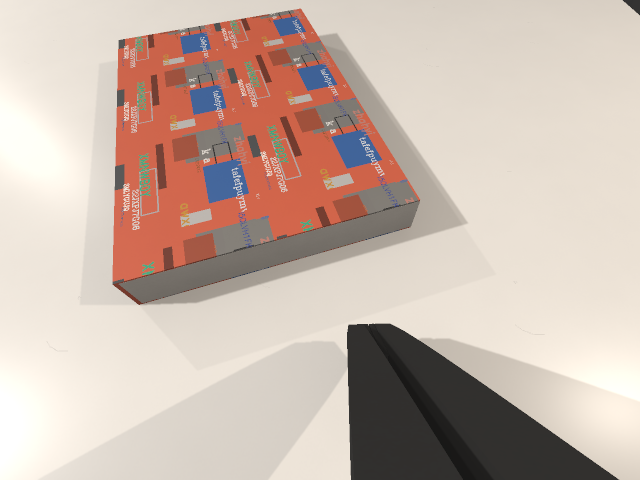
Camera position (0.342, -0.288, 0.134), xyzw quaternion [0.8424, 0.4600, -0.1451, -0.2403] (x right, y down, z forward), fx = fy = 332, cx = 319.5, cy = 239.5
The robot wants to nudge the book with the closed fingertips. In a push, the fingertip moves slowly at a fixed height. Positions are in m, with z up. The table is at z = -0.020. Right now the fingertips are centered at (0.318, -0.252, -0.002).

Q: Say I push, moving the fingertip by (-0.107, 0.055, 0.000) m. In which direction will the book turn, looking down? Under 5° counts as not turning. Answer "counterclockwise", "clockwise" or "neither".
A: counterclockwise

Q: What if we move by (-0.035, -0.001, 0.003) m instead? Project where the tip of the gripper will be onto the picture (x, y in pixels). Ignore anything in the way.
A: (320, 271)

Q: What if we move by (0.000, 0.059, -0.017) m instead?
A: (460, 283)

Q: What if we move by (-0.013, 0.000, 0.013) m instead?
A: (352, 300)
